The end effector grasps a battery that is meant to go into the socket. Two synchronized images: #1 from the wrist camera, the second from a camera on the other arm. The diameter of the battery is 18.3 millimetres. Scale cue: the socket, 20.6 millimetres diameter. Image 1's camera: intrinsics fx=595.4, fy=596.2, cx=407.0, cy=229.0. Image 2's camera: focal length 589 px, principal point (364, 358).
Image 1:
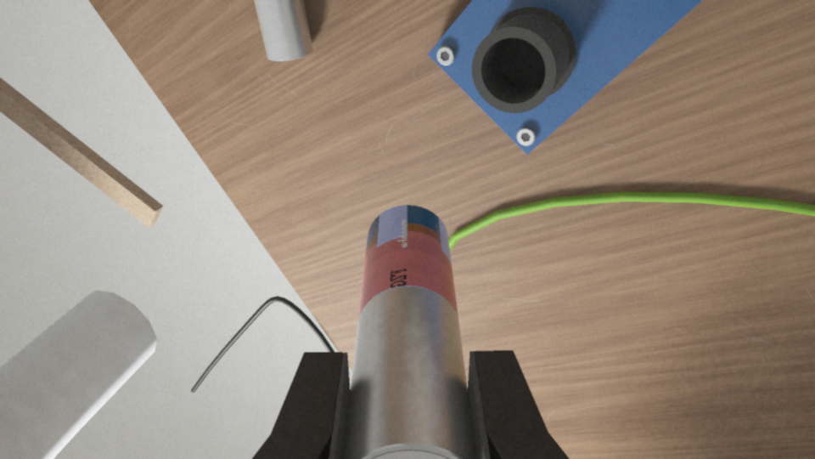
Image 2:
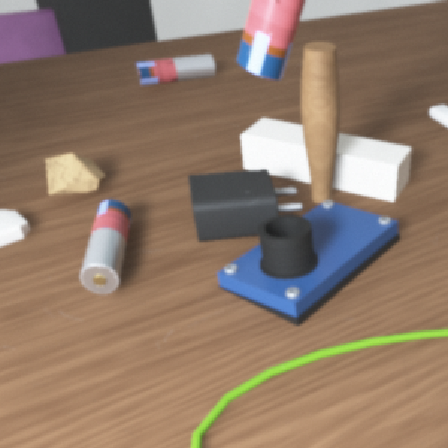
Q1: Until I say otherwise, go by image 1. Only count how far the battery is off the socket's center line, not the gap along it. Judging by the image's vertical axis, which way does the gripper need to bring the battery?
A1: Up
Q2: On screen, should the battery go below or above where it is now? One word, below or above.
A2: above
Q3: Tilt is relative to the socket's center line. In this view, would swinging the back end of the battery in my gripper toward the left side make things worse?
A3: No
